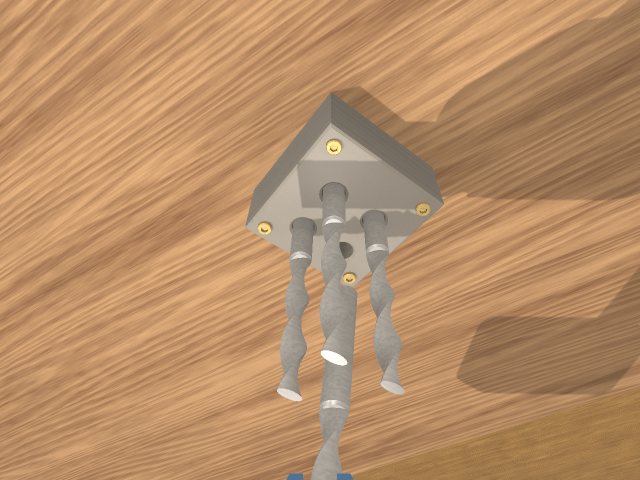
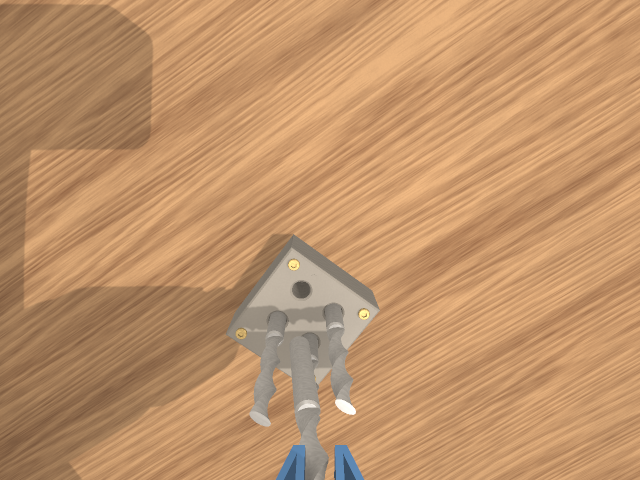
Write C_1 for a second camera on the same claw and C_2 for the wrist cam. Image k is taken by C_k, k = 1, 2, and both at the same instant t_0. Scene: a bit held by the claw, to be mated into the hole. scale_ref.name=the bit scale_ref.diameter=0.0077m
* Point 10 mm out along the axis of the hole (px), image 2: (300, 298)
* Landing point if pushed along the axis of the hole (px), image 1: (343, 230)
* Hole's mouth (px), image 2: (301, 290)
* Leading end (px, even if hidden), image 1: (345, 292)
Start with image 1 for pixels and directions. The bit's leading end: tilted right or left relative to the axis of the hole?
Right
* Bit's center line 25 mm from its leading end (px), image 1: (339, 354)
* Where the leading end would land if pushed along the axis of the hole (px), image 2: (300, 311)
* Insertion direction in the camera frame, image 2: [-0.02, -0.23, 0.97]
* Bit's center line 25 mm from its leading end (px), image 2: (303, 379)
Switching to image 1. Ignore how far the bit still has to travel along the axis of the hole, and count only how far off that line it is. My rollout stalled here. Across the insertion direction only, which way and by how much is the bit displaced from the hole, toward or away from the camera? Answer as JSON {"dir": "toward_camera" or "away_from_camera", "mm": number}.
{"dir": "toward_camera", "mm": 10.1}
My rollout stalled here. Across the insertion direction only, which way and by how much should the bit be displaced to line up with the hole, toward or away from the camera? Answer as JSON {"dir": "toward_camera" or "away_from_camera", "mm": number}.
{"dir": "away_from_camera", "mm": 10.1}
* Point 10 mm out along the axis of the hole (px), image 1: (342, 269)
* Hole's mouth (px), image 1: (342, 252)
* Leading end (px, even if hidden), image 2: (299, 344)
